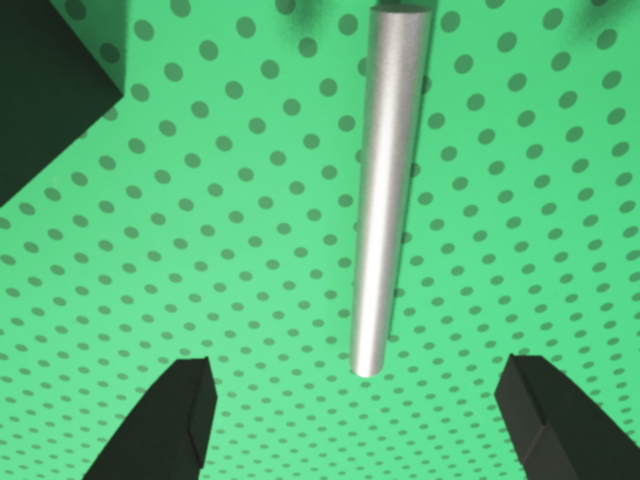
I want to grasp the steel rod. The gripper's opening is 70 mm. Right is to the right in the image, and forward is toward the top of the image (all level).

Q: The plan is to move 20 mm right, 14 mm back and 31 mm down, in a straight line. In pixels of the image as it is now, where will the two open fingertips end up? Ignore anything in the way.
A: [300, 321] and [517, 319]

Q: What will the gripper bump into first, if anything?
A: Nothing

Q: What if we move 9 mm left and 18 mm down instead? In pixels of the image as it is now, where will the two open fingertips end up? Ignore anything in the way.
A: [194, 323] and [447, 320]

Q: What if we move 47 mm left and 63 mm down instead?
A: [115, 230] and [309, 229]
